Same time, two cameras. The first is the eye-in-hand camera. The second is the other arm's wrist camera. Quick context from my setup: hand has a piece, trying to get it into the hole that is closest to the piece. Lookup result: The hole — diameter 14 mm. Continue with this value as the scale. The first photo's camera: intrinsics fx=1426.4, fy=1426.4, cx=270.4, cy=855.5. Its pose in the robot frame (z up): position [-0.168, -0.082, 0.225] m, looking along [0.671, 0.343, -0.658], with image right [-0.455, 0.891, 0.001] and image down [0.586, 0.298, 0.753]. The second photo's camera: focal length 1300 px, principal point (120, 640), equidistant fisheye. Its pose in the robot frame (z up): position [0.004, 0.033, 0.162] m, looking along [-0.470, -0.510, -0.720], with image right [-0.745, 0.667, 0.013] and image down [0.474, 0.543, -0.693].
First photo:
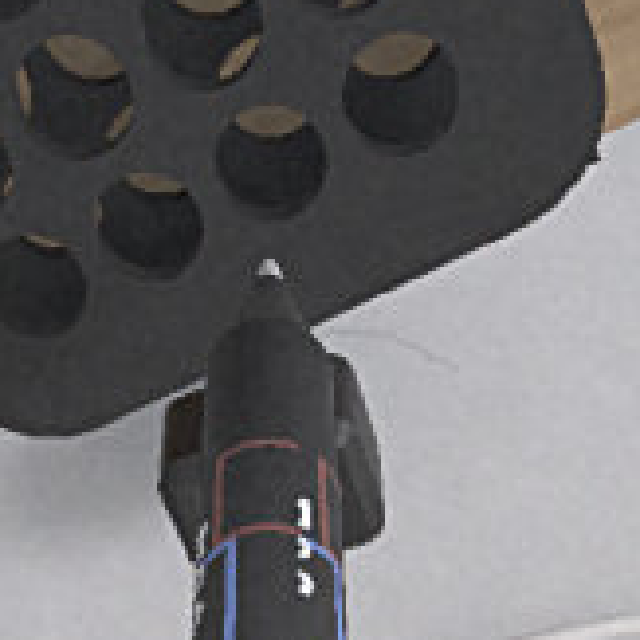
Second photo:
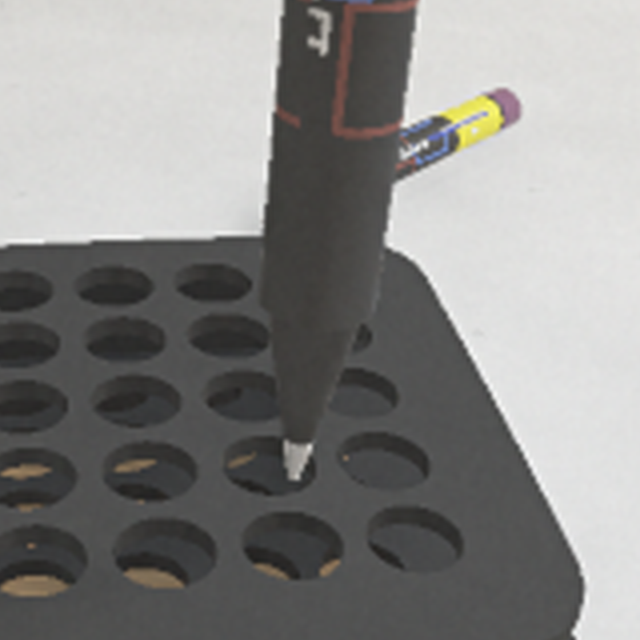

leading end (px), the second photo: (293, 477)
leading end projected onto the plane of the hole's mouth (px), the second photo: (281, 567)
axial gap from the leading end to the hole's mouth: 15.3 mm
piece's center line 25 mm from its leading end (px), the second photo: (315, 303)
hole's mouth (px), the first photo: (270, 165)
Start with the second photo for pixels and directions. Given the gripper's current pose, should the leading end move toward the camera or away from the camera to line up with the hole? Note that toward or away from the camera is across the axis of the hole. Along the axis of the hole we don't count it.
away
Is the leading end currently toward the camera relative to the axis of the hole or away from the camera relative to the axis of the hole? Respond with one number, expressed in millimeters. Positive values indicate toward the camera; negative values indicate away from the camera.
4.8
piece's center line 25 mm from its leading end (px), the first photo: (268, 374)
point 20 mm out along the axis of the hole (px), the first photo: (270, 242)
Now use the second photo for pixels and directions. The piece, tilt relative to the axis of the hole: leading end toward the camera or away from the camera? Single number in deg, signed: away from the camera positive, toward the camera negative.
-1
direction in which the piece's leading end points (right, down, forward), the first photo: [0.00, -0.74, 0.67]
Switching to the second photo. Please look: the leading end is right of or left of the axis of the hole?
left
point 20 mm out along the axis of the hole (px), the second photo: (308, 425)
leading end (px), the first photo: (268, 264)
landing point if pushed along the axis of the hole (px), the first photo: (268, 205)
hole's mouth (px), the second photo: (292, 544)
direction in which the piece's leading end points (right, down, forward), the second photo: [-0.02, 0.70, 0.71]
